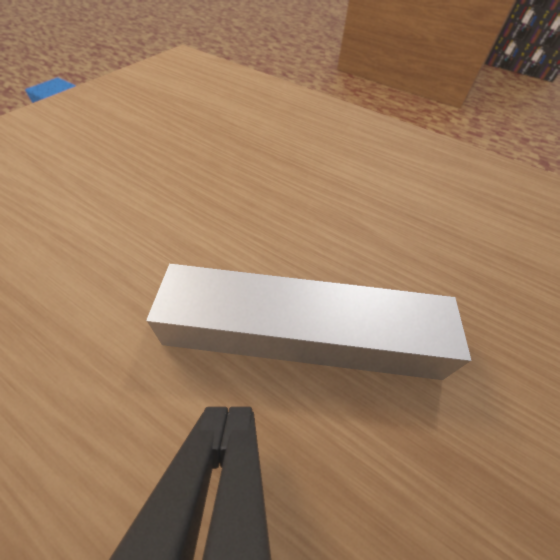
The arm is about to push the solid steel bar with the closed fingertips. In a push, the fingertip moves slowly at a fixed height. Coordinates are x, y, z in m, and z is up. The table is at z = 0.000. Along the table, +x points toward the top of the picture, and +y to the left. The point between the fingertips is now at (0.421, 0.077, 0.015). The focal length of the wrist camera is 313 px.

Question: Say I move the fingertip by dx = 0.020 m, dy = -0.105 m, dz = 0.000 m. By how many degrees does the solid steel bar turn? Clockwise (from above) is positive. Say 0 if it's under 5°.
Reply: 0

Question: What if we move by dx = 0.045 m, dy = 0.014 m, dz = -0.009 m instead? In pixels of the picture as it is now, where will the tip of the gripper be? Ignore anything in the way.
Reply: (209, 317)
